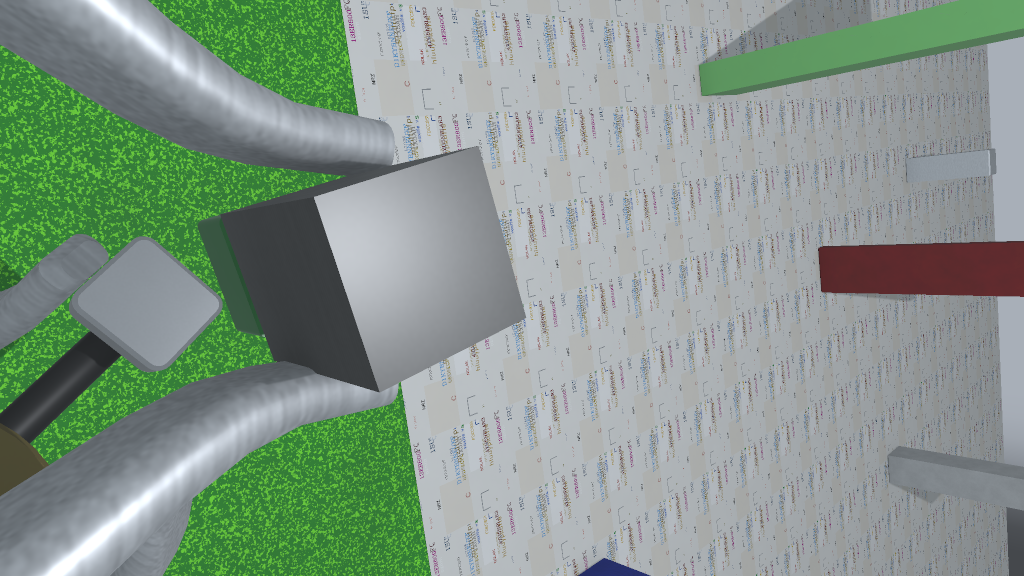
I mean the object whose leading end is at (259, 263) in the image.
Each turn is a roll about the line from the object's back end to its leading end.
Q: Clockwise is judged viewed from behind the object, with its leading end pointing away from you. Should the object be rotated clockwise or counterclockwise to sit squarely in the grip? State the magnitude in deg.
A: 18.9° clockwise
